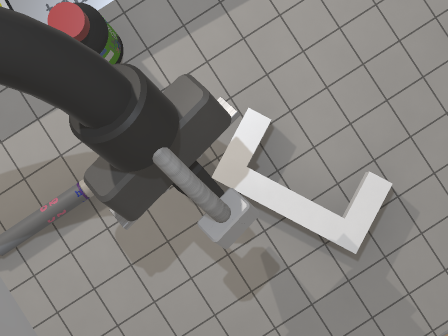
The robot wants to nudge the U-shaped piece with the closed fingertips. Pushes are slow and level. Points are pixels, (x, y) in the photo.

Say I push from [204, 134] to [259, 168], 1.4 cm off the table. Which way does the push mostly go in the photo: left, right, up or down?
right

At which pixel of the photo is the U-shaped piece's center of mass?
[296, 190]

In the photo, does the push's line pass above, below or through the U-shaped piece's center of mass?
Through it

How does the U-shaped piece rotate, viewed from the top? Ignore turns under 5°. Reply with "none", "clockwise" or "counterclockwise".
none
